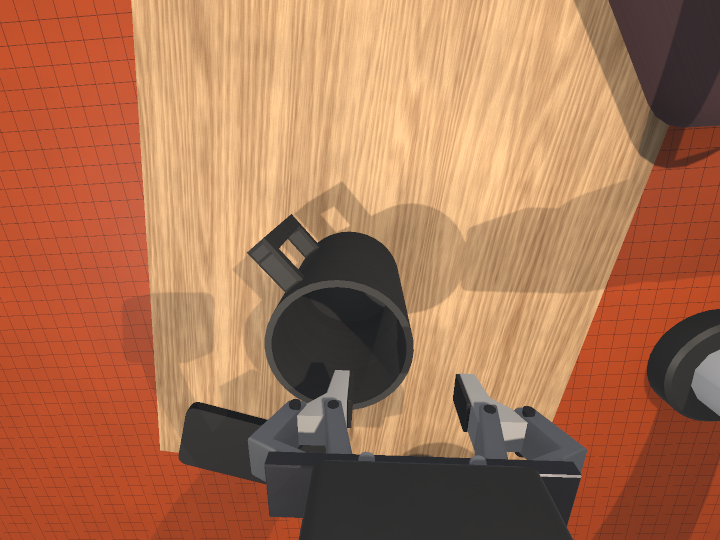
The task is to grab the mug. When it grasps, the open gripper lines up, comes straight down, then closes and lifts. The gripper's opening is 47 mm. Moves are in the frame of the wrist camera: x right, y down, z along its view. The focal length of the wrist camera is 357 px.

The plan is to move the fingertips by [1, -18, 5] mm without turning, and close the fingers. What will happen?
The fingers miss it, and close on air.

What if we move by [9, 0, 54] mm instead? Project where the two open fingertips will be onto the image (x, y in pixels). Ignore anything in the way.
[369, 355] and [445, 358]

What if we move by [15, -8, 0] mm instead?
[385, 366] and [486, 368]

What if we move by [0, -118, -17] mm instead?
[352, 118] and [464, 119]

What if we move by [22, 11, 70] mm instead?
[388, 367] and [459, 369]

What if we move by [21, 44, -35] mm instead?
[408, 533] and [536, 537]
